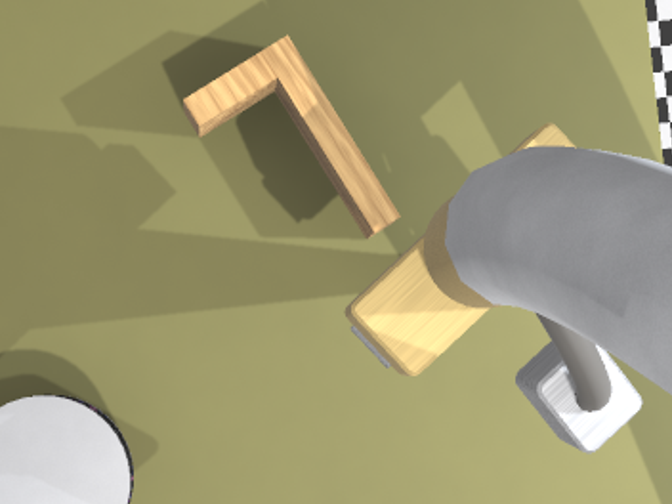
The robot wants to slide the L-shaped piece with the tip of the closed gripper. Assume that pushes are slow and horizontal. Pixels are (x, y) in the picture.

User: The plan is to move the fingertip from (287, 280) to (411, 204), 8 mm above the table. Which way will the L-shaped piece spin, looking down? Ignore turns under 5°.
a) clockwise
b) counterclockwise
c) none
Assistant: b
